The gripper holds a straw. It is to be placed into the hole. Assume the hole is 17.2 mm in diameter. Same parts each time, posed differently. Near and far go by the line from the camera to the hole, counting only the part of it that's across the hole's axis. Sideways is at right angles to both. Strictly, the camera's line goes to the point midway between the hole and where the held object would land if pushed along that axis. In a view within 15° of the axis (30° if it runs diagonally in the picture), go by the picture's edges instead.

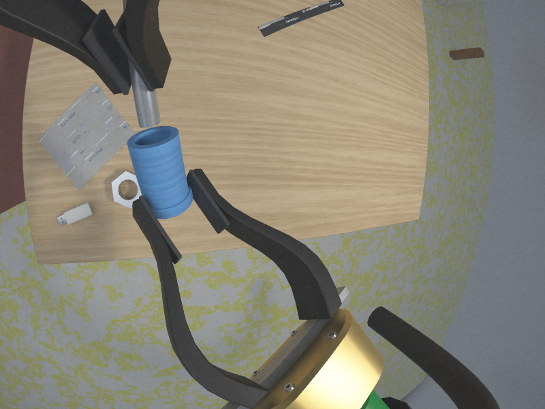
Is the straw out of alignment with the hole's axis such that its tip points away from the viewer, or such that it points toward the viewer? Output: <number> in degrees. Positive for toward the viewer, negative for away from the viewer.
0.0
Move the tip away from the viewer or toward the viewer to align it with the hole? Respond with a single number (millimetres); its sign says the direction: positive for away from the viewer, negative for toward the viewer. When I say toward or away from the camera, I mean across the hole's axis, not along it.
0.0
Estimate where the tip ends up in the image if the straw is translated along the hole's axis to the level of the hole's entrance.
(152, 136)
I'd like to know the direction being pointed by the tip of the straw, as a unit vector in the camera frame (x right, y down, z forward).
[-0.03, 0.77, 0.63]

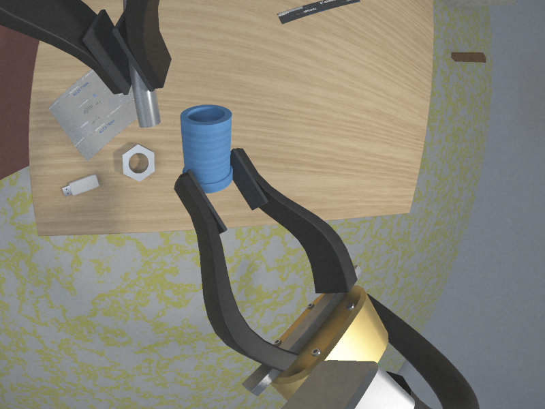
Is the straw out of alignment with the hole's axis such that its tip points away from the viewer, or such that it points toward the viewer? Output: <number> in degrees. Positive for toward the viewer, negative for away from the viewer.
5.4
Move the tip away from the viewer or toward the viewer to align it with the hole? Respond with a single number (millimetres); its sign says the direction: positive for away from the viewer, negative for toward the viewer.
5.0
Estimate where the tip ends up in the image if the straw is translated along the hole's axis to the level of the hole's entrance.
(150, 124)
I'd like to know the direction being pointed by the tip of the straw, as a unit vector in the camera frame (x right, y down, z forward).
[-0.03, 0.77, 0.63]

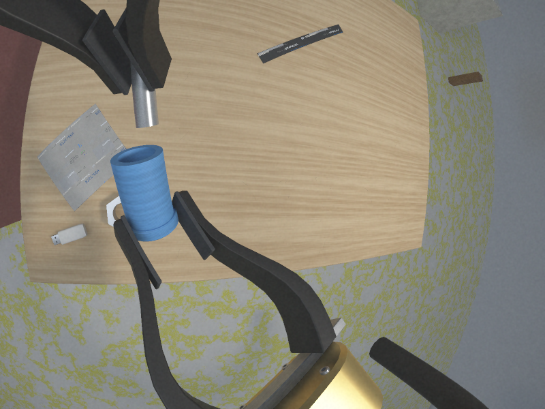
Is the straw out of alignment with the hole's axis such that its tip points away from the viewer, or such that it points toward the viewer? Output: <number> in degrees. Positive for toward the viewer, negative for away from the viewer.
7.4
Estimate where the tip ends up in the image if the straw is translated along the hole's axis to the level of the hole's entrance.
(151, 151)
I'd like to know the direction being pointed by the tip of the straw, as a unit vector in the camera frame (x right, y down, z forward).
[0.02, 0.90, 0.43]

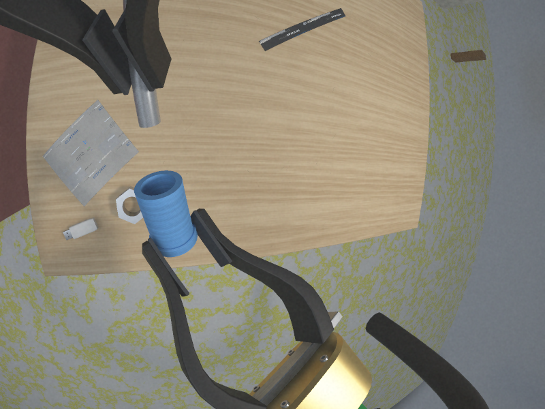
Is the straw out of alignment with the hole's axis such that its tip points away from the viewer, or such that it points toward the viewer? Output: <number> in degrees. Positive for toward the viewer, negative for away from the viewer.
0.0
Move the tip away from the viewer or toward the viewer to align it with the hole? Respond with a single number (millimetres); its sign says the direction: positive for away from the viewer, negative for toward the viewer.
-4.8
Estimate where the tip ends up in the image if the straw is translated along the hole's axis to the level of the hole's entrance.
(161, 177)
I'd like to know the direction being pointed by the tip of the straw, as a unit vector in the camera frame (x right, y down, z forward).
[-0.03, 0.77, 0.63]

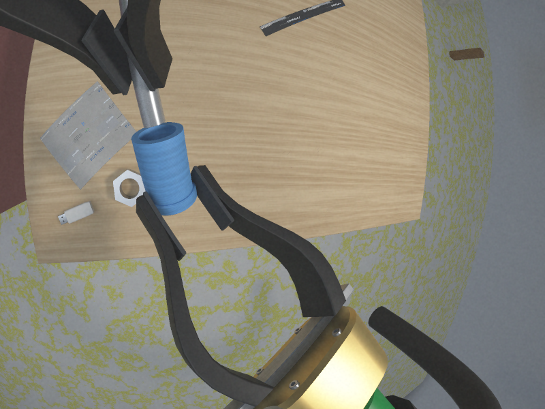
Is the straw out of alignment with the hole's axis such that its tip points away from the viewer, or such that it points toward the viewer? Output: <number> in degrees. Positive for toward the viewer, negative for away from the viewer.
7.0
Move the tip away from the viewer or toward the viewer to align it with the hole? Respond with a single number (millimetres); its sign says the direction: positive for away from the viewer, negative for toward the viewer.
2.7
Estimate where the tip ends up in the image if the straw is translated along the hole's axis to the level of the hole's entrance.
(156, 134)
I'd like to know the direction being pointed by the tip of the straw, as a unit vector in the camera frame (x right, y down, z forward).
[0.09, 0.82, 0.57]

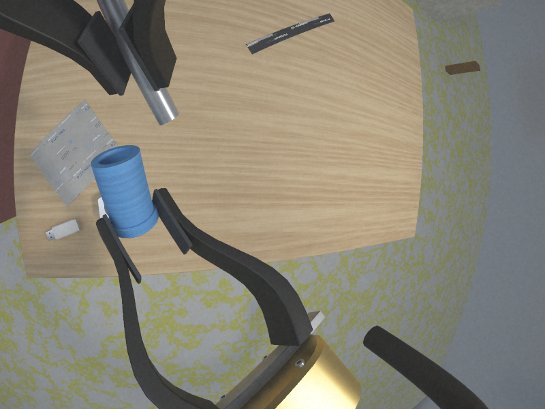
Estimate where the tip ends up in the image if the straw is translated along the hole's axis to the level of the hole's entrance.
(172, 145)
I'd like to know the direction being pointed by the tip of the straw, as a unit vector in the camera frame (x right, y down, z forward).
[0.31, 0.71, 0.63]

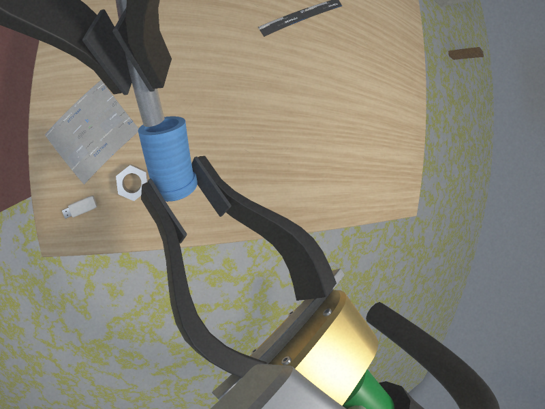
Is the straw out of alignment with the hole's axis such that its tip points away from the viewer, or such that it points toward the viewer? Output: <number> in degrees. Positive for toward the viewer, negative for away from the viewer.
-5.3
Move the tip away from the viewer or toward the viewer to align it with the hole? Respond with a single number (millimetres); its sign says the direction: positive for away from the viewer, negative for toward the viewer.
10.7
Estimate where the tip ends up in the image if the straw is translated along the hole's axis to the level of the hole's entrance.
(156, 134)
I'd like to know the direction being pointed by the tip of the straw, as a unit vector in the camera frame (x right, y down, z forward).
[0.00, 0.70, 0.72]

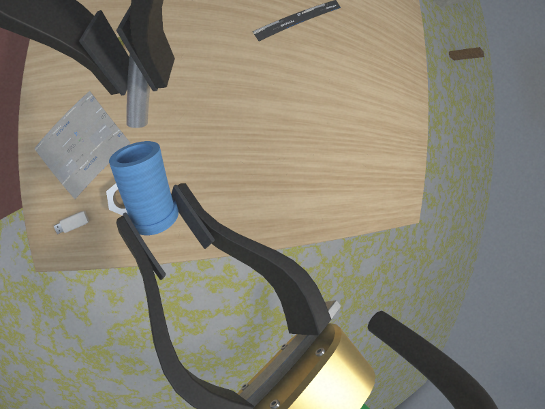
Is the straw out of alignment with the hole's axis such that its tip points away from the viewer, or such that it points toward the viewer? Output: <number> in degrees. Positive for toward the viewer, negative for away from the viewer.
-8.7
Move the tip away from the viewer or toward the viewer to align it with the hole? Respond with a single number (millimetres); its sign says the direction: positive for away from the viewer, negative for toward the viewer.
-5.5
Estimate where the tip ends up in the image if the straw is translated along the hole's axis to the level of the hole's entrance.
(142, 145)
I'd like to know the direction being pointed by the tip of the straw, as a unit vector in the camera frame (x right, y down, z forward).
[-0.27, 0.74, 0.61]
